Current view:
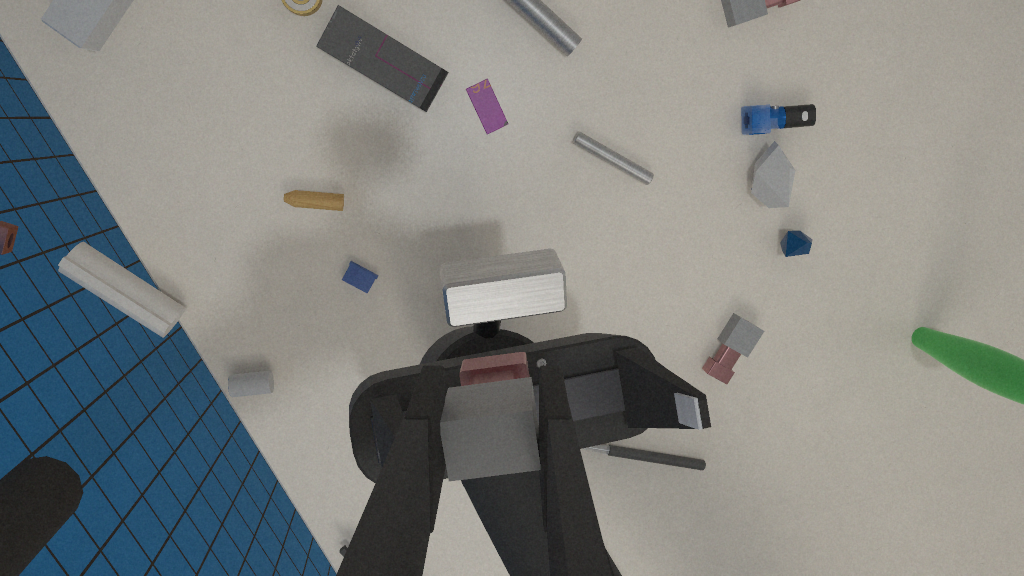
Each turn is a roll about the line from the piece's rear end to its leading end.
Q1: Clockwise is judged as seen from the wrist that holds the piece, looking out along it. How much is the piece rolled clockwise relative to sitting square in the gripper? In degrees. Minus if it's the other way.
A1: -8.2
